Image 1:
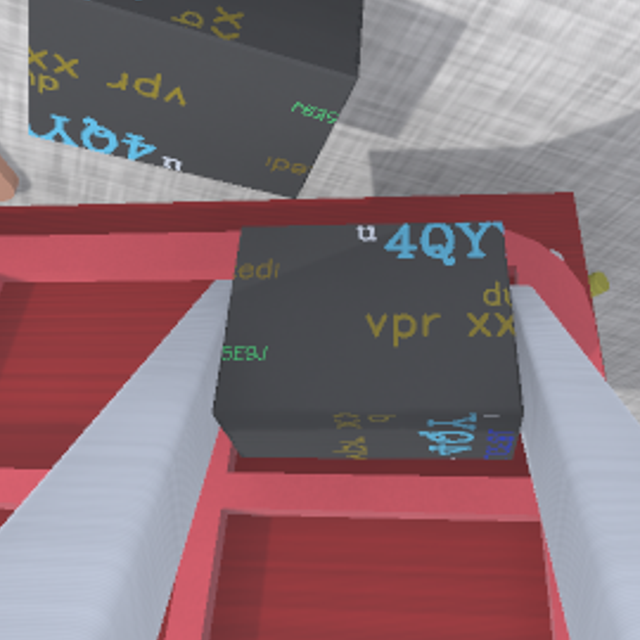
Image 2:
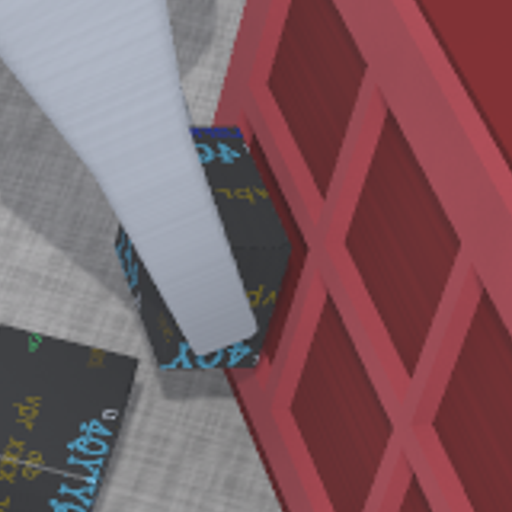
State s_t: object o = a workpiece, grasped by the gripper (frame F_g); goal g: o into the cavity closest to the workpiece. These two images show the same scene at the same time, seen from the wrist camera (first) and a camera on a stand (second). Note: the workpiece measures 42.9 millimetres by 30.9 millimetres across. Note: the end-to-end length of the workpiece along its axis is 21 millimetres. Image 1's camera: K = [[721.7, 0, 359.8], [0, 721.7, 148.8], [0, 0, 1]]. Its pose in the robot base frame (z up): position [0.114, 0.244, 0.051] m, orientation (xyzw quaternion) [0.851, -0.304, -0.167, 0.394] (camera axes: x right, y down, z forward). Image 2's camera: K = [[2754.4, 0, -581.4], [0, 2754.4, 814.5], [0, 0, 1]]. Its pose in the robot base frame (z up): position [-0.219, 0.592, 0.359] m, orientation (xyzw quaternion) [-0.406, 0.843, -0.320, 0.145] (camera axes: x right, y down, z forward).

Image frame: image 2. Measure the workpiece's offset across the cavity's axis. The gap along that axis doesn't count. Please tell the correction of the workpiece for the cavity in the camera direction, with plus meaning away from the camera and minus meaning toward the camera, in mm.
+1.5 mm

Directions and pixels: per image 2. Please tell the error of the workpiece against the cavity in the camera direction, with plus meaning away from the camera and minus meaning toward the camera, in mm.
-1.5 mm

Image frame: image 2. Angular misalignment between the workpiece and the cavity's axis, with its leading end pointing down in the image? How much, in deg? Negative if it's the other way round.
0.8
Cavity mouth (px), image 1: [382, 361]
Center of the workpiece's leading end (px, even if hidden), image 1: [376, 365]
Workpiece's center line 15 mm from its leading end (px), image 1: [370, 326]
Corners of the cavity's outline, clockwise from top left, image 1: [258, 268], [516, 265], [538, 477], [226, 472]
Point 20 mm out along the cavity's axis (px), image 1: [371, 307]
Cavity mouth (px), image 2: [252, 248]
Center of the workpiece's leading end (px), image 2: [248, 245]
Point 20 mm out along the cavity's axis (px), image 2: [160, 252]
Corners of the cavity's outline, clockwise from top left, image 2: [242, 105], [309, 248], [263, 393], [201, 248]
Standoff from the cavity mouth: 1.6 mm
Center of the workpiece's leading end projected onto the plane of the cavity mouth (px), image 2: [255, 245]
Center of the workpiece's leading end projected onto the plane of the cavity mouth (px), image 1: [377, 369]

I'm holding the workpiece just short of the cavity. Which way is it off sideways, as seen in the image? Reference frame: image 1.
Left.

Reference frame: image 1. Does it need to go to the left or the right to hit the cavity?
right
